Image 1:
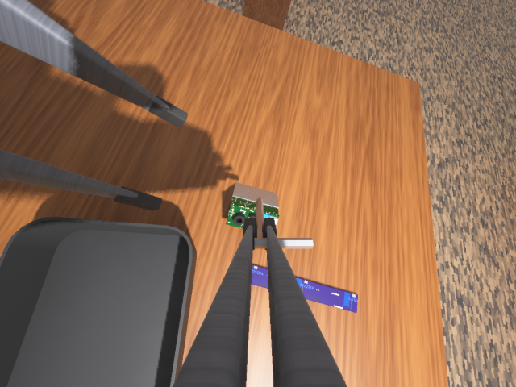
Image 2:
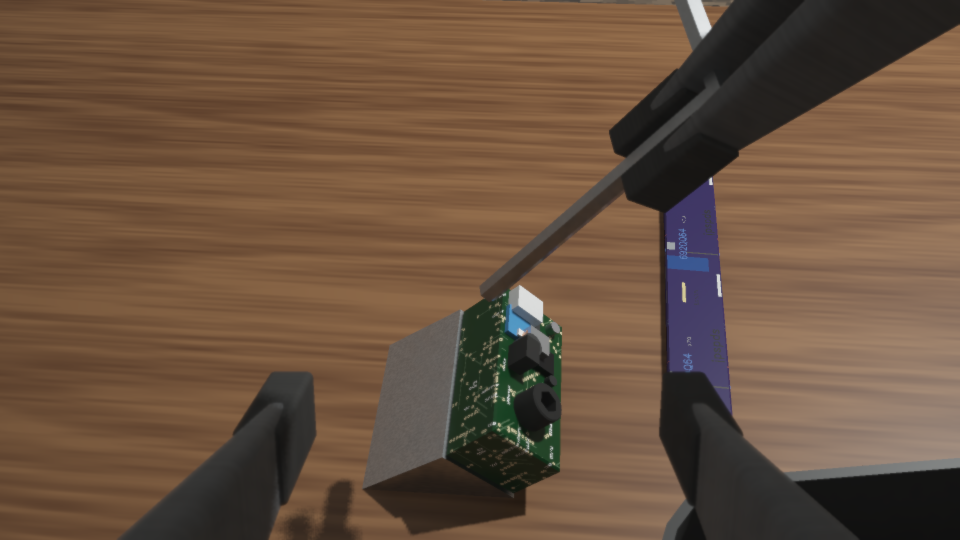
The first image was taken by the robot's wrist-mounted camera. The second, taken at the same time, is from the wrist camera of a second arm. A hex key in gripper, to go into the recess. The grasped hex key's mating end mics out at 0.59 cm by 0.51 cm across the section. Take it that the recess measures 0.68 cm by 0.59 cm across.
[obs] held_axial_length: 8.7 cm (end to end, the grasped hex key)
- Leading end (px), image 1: [259, 200]
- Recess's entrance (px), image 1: [239, 220]
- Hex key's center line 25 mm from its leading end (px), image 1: [259, 208]
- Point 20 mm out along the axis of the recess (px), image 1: [237, 231]
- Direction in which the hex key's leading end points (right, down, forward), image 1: [0.01, -0.26, 0.97]
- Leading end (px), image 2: [487, 293]
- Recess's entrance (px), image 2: [548, 401]
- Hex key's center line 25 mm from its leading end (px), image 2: [544, 244]
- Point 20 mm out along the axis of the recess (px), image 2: [603, 372]
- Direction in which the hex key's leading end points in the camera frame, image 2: [-0.56, 0.50, 0.66]
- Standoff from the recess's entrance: 0.0087 m
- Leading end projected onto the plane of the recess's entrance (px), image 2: [464, 308]
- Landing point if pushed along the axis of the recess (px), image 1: [259, 196]
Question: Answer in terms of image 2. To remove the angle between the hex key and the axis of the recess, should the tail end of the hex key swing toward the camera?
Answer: No
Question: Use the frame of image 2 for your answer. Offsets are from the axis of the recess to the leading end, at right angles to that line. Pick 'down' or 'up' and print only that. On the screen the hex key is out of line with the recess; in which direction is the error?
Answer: up
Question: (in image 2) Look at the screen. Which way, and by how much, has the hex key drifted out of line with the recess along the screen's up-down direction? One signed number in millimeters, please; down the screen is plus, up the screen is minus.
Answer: -33.7 mm
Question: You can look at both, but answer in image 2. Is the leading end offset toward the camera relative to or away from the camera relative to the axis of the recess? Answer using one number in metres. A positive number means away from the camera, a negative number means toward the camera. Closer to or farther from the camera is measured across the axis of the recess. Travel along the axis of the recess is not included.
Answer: -0.0119
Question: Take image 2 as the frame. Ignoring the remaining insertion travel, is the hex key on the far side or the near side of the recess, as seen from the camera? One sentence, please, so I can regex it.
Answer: It is on the near side.
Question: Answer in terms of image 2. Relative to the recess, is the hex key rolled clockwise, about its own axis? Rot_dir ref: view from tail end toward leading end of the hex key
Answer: No
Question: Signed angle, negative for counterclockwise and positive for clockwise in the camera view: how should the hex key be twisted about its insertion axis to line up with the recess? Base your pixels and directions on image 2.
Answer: 16.6°
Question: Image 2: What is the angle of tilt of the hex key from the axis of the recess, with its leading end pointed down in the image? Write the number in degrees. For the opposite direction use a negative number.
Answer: 4.6
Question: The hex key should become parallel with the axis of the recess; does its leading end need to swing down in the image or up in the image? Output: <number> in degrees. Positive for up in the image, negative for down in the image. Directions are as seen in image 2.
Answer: 4.6
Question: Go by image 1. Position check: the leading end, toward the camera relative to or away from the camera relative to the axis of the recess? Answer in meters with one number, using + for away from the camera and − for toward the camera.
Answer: -0.0302
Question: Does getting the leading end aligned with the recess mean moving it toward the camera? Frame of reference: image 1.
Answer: No
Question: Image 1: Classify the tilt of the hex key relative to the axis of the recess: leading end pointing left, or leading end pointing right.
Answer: Right
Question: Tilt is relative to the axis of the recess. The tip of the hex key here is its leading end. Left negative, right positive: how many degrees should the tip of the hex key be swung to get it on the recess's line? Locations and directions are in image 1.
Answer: -1.5°
